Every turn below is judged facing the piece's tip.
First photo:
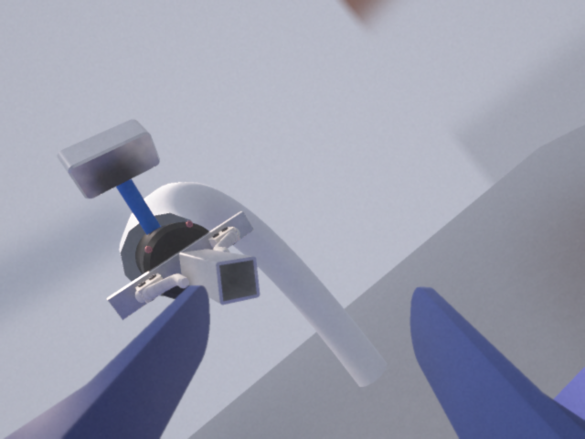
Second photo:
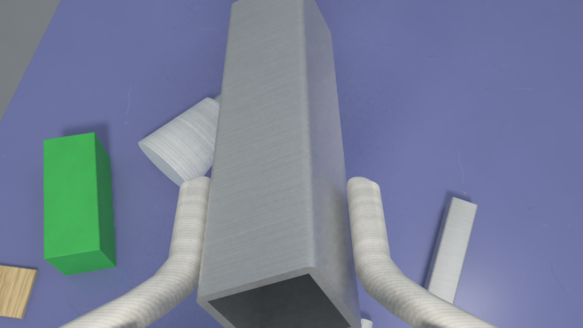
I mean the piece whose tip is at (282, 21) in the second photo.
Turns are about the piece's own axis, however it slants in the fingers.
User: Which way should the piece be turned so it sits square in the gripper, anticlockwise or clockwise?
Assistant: Anticlockwise

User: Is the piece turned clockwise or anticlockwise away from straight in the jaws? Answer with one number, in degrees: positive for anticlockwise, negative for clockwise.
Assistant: -26
